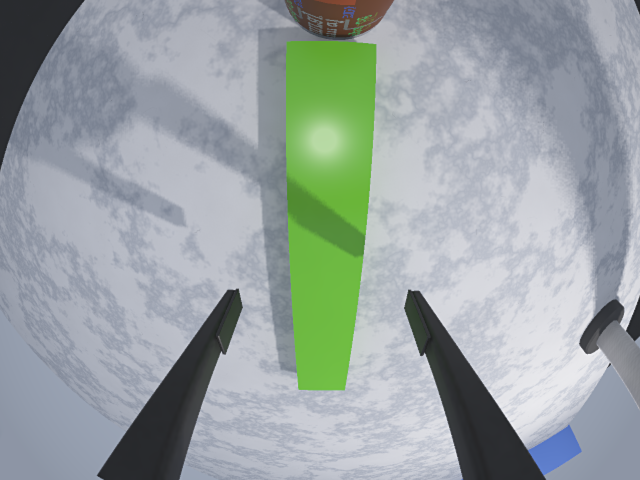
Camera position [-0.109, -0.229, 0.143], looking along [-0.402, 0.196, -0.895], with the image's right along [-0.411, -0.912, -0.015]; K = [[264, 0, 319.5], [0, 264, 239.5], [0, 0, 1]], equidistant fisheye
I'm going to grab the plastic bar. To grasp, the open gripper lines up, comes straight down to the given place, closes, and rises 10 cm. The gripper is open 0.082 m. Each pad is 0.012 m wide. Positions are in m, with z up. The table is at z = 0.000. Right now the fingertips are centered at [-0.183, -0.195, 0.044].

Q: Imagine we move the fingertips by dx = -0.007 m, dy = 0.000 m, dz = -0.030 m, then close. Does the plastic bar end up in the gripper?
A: Yes

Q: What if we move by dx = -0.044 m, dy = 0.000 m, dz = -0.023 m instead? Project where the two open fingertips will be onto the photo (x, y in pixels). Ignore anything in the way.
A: [287, 324] and [411, 323]

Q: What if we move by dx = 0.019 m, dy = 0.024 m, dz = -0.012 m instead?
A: [193, 270] and [345, 273]

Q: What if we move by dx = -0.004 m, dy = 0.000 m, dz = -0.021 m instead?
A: [254, 280] and [398, 281]

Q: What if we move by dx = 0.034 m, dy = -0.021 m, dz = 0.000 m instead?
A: [238, 224] and [430, 225]

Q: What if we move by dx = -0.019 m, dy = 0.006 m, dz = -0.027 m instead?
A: [261, 295] and [393, 296]

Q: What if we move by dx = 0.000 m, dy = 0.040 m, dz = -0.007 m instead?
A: [192, 307] and [332, 314]

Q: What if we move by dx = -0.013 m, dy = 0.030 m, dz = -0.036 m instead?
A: [229, 290] and [352, 293]
